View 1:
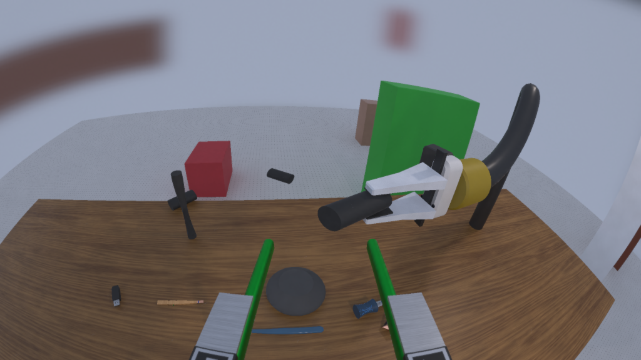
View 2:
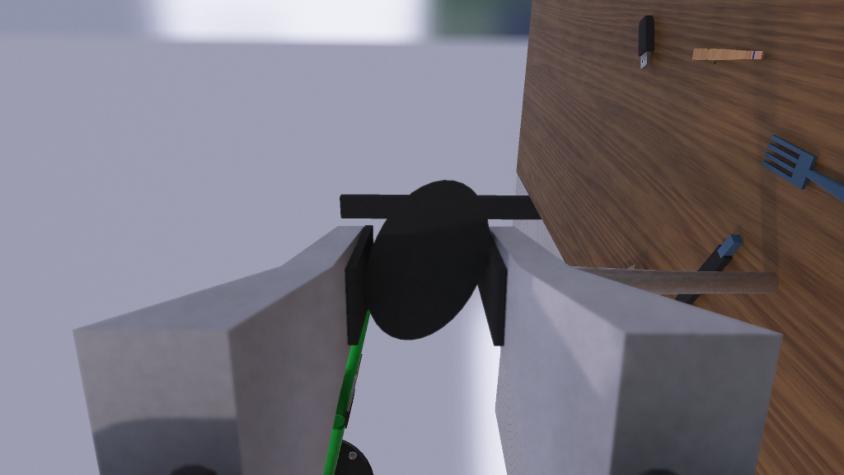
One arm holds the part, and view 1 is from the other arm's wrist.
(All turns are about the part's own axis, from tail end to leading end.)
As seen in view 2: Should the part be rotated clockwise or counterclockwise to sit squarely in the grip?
counterclockwise

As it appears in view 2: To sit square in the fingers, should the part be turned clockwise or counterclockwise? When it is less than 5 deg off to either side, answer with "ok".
counterclockwise

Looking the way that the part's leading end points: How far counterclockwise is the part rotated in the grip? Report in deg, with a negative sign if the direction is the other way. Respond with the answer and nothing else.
-25

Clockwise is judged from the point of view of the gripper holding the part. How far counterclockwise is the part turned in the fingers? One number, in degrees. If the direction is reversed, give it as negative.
-25
